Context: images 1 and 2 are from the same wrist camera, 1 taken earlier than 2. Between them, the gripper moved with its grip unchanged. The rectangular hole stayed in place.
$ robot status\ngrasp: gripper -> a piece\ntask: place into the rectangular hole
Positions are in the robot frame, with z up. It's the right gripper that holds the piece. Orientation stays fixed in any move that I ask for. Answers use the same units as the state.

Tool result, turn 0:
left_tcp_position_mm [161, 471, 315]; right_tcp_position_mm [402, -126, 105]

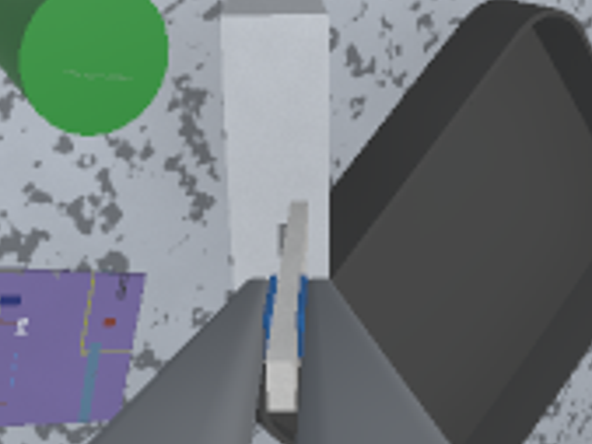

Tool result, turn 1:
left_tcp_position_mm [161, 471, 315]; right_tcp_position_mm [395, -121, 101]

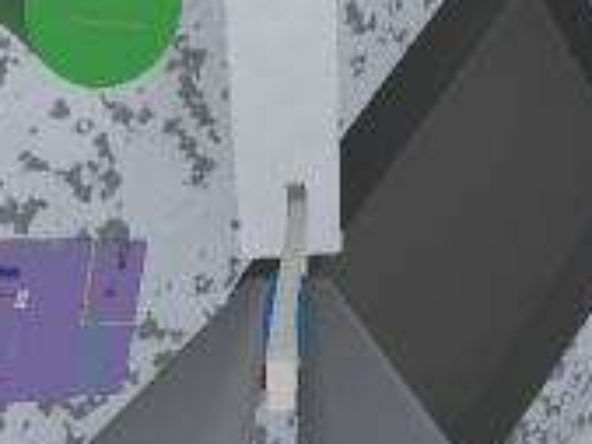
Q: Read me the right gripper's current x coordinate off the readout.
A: 395
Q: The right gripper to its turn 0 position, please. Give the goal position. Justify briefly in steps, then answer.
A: Now at [395, -121, 101]
Move by [7, -5, 4]
x: 395 + 7 = 402
y: -121 - 5 = -126
z: 101 + 4 = 105
Answer: [402, -126, 105]
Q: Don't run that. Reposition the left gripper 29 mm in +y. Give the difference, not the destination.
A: [0, 29, 0]
